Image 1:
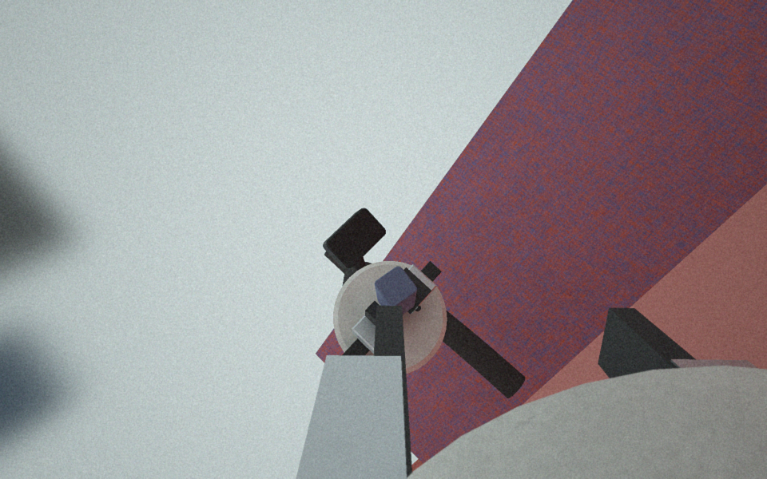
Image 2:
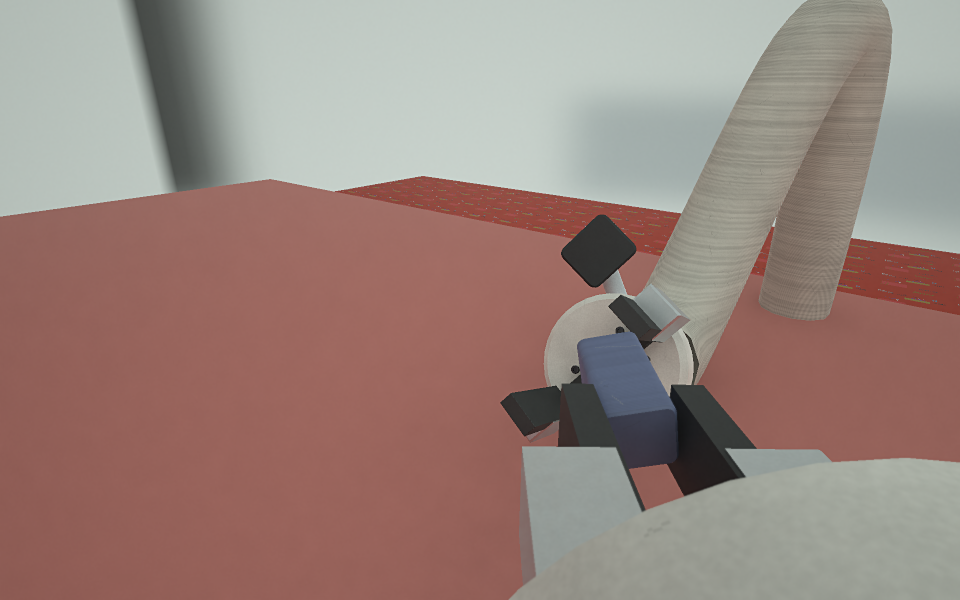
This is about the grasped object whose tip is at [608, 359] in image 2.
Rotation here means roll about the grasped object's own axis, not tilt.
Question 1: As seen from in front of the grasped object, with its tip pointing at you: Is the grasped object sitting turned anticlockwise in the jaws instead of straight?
no
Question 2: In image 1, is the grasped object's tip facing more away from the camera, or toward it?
toward
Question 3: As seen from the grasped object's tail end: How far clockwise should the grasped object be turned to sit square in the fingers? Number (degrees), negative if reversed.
11.4
